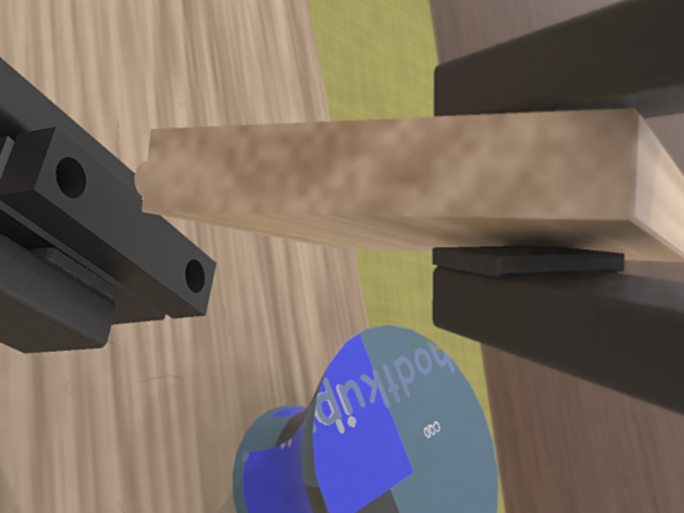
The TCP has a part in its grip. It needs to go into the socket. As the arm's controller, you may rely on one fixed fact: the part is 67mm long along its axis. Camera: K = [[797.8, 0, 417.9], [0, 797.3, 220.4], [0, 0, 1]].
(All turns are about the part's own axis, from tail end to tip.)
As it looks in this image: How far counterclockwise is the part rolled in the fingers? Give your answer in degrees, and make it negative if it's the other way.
-9
